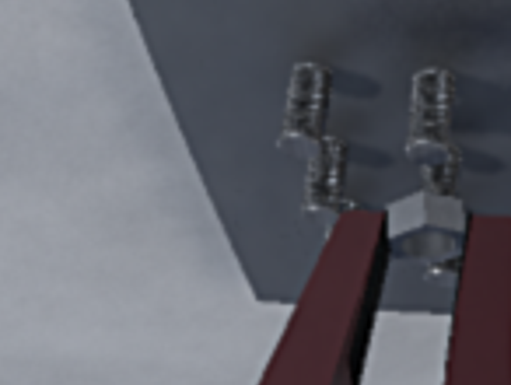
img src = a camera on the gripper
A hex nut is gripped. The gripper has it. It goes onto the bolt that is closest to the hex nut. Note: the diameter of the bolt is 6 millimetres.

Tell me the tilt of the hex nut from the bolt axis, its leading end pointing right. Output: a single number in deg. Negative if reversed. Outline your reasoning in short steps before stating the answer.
Leading end at (425, 211)
10 mm back along its center line: (430, 279)
If it were straight, that would be at (419, 279)
The difference has a component of 11.3 px right
At about 7.95 px/mm, that's 11.3 / 7.95 = 1.4 mm
Its rear end leans asin(1.4 / 10) = 8° that way, so its leading end points left
Final answer: -8

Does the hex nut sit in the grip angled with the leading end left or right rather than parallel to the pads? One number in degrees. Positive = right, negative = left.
-8

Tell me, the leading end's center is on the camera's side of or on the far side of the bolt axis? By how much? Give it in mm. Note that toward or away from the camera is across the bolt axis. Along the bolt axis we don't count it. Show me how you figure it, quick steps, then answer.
Leading end at (425, 211), bolt at (426, 154)
Gap along the axis ≈ 6.4 mm
Pushed straight on, it lands at (430, 170)
Its miss has a component of 14.9 px away from the camera
Scale that way ≈ 3.95 px/mm
Offset = 14.9 / 3.95 = 3.8 mm
Final answer: far side, 3.8 mm
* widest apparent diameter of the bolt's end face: 44 px
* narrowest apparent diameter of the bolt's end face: 23 px
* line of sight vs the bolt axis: 58°
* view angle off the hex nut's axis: 60°
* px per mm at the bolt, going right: 7.6
